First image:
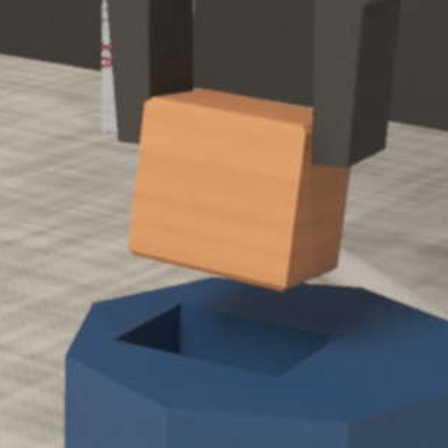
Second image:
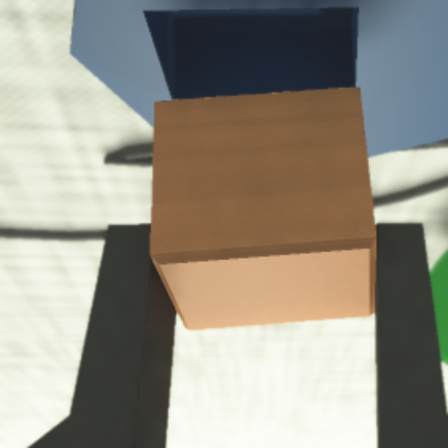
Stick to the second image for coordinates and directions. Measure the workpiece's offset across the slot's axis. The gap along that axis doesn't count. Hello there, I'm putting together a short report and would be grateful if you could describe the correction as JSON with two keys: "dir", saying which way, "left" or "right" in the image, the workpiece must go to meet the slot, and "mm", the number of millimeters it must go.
{"dir": "left", "mm": 0.9}

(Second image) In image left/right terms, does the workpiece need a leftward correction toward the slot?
Yes

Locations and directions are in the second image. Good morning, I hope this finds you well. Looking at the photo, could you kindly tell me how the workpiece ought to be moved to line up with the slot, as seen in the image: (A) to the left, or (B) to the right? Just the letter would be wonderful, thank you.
A

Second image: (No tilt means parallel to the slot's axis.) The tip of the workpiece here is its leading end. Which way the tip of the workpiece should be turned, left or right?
It should be turned to the right.

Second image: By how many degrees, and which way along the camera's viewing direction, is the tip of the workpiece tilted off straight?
7° away from the camera
